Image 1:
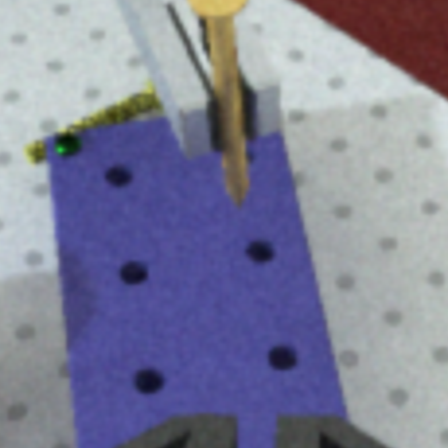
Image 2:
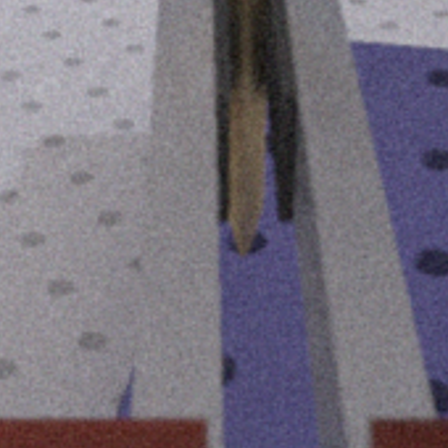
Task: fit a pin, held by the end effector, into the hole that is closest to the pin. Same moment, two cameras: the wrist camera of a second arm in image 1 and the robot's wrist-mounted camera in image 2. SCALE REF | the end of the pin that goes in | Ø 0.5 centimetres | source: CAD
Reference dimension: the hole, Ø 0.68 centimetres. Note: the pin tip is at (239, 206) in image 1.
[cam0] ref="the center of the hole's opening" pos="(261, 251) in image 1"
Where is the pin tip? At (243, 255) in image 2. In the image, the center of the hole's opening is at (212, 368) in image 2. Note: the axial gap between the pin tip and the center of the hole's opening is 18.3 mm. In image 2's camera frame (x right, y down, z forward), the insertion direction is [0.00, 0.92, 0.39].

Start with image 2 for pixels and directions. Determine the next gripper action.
Swing the pin's tail end 2° nearer to the camera, pivoting on its tip. Shift the pin 4.0 mm to the left. Then push it straight in.
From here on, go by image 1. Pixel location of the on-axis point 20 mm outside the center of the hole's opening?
(255, 195)
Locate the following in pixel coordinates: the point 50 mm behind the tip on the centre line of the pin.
(223, 49)
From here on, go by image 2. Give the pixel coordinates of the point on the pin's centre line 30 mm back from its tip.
(246, 46)
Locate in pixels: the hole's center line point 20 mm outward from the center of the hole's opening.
(212, 245)
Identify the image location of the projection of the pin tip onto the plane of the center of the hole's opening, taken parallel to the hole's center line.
(241, 367)
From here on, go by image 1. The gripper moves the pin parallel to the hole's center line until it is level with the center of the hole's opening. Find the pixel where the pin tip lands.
(245, 257)
